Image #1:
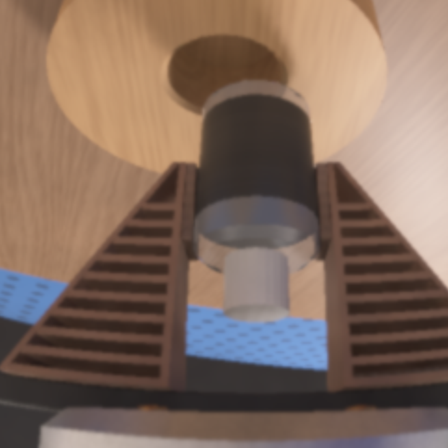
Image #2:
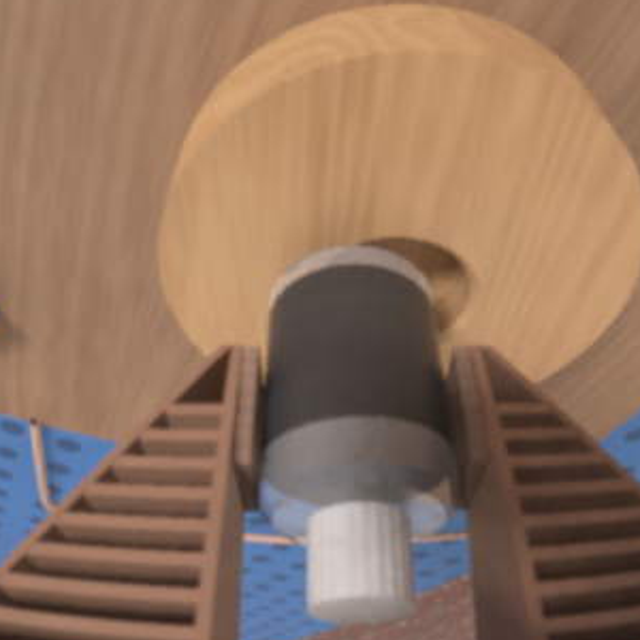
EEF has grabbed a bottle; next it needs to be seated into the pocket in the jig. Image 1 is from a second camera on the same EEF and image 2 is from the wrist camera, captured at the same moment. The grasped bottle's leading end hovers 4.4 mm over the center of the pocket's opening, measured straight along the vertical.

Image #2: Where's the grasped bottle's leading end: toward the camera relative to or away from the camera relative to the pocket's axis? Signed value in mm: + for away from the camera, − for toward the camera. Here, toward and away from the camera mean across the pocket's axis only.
-7

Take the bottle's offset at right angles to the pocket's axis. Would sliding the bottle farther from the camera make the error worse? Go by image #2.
No

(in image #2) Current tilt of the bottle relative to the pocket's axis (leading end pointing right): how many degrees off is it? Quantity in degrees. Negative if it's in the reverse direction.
0.0

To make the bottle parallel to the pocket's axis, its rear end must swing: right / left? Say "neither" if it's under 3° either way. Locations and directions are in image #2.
neither
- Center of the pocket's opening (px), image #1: [224, 80]
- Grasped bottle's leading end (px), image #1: [256, 109]
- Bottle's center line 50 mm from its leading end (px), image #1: [256, 303]
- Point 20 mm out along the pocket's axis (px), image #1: [220, 147]
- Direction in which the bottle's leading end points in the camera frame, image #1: [0.00, -0.78, 0.62]
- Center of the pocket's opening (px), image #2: [392, 303]
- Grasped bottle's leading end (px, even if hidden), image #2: [350, 297]
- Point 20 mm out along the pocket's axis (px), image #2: [401, 394]
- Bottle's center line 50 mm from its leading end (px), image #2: [361, 593]
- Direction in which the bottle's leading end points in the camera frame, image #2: [0.00, -0.79, 0.61]
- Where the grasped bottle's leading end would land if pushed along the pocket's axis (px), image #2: [349, 278]
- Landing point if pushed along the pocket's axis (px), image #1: [256, 96]

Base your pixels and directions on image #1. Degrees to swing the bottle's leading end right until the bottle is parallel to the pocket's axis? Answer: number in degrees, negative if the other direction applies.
0.0
